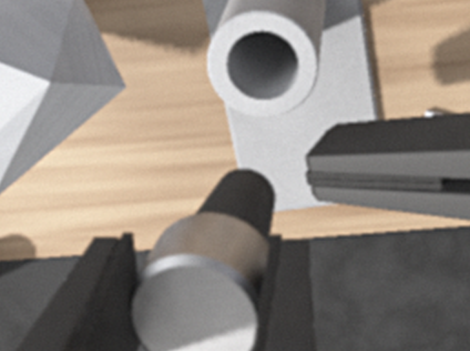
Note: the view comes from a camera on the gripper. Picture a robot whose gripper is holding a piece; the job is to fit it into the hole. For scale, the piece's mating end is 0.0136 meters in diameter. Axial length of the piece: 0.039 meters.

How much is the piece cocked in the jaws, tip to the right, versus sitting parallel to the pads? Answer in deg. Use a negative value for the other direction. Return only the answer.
4
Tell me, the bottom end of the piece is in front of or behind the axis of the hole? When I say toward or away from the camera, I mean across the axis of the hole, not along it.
Behind
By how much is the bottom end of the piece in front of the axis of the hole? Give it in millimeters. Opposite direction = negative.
-11.8
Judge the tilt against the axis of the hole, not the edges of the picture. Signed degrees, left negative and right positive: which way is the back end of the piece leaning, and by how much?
-5°
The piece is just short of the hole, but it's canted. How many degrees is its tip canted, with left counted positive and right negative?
-5°
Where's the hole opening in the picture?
[262, 65]
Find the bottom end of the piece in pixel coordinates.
[245, 195]
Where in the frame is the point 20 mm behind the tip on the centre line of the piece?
[222, 251]
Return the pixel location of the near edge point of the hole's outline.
[270, 31]
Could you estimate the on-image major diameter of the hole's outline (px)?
73 px
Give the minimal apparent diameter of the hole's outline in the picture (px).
69 px
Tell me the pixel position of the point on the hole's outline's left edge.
[227, 57]
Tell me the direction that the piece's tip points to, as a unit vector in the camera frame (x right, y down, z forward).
[0.13, -0.45, 0.89]
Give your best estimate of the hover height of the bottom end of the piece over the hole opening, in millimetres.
32.1 mm
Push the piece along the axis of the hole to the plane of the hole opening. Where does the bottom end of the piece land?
[261, 123]
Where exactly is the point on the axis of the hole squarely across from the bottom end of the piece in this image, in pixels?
[246, 130]
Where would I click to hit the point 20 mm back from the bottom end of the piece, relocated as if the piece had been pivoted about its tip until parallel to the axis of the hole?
[232, 254]
